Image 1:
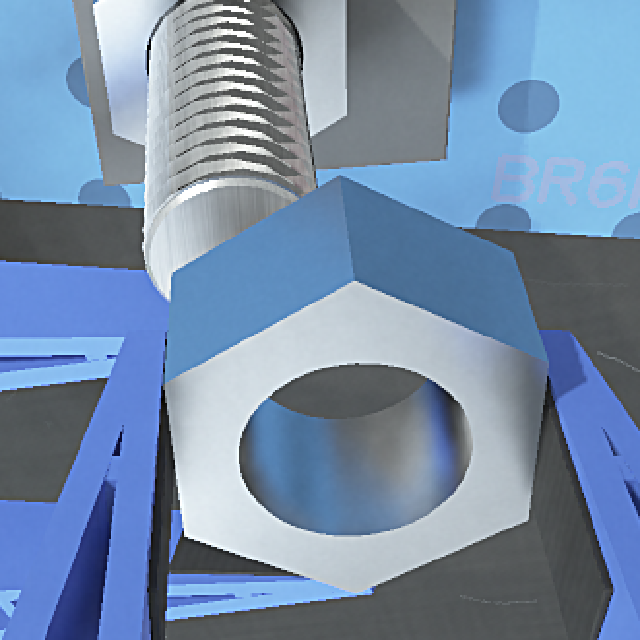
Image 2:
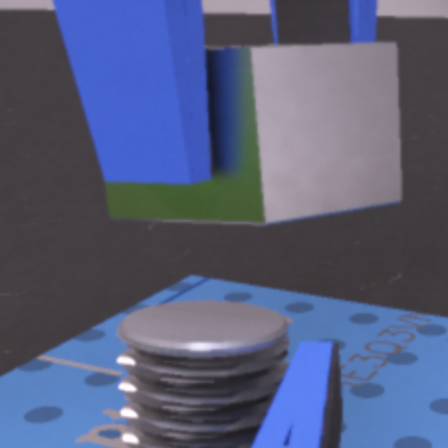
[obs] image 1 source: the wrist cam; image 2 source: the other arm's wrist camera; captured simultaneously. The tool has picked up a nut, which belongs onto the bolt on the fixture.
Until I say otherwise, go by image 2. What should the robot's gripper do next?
Swing the nut's back end 4 degrees right, pivoting on its leading end. Shift the nut 7 mm left and 10 mm toward the camera. Then guide it straight on.
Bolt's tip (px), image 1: [235, 258]
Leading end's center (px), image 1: [341, 339]
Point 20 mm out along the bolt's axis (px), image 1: [241, 363]
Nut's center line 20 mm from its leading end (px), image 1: [355, 452]
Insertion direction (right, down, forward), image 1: [-0.03, -0.71, 0.71]
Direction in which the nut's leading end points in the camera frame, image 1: [0.00, -0.66, 0.76]
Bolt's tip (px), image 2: [204, 320]
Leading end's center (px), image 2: [255, 199]
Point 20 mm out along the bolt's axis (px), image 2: [200, 172]
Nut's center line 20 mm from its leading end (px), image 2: [242, 49]
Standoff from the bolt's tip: 15 mm
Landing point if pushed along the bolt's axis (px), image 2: [256, 302]
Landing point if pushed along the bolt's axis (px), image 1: [330, 262]
